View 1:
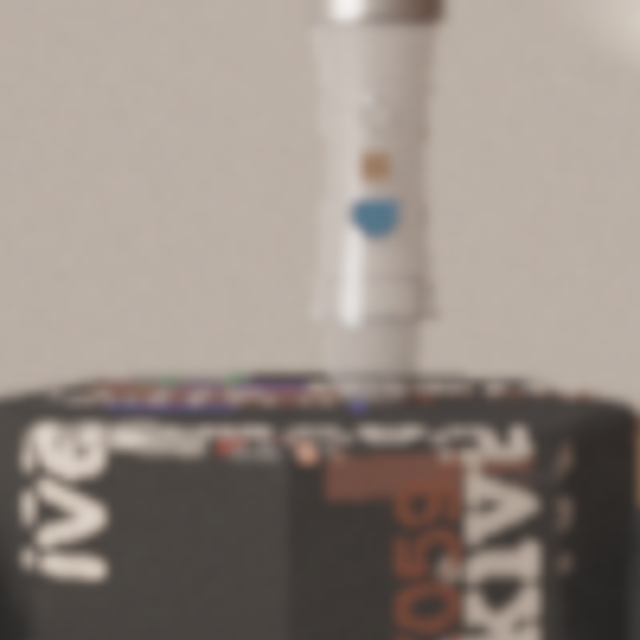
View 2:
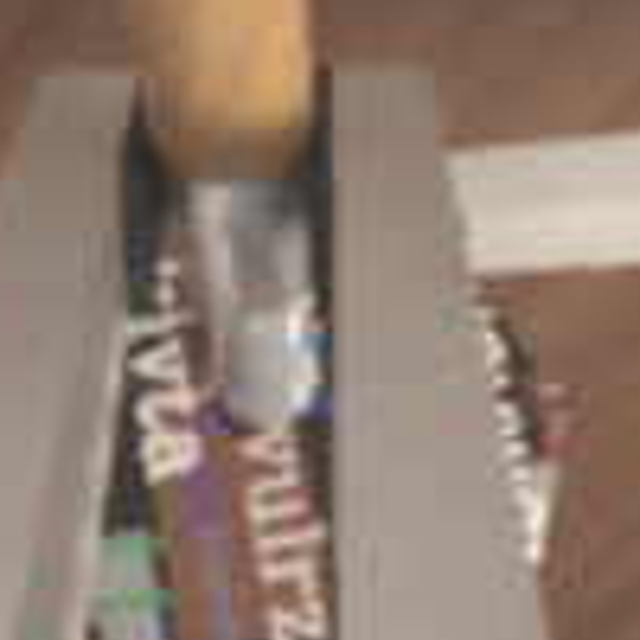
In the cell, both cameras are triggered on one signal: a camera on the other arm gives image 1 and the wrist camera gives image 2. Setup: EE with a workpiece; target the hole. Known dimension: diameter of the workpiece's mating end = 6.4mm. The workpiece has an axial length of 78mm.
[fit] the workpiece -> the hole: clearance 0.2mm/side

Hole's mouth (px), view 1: (384,398)
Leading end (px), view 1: (375,397)
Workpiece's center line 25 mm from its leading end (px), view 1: (376,45)
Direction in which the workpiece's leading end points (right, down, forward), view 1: [0.00, 1.00, -0.05]
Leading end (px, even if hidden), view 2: (266,399)
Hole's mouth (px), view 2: (252,396)
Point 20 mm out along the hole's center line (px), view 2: (241,298)
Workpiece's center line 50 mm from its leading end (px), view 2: (228,108)
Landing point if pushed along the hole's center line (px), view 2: (266,400)
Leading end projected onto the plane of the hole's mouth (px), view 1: (375,399)

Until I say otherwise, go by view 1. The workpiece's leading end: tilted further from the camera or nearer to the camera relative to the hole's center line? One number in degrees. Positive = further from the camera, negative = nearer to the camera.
-1

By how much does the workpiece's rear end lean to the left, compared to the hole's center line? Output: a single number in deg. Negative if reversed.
0

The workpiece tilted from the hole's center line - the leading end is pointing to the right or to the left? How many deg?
0 deg
